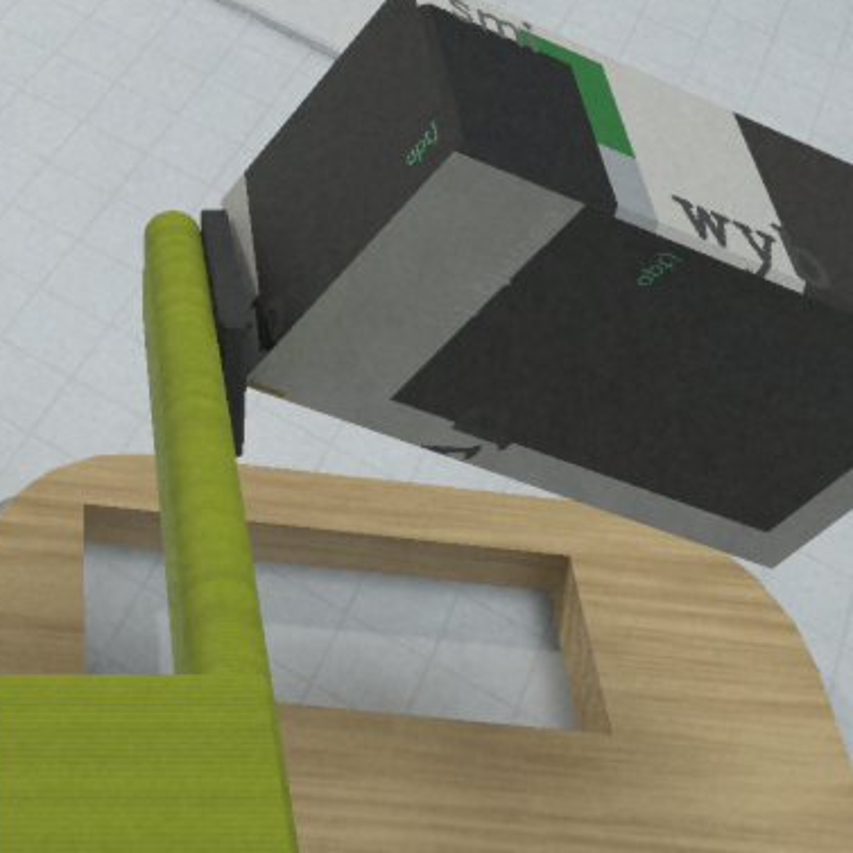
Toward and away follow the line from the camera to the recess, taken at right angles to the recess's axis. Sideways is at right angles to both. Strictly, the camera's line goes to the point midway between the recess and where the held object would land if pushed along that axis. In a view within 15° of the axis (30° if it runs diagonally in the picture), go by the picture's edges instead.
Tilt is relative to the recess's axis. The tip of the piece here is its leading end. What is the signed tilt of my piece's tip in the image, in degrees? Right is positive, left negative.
-15°
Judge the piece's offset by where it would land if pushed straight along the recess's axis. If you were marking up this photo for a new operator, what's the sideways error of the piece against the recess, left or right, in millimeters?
Right, 3.1 mm
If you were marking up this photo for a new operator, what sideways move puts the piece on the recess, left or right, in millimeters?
Left, 3.1 mm
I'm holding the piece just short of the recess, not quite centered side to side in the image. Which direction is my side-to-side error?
Rightward.
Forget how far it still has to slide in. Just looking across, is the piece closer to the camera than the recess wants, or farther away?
closer
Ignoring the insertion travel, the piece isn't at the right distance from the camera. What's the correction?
Move it farther from the camera.
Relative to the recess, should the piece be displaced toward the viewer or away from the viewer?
Away from the viewer
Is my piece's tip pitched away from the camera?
No.
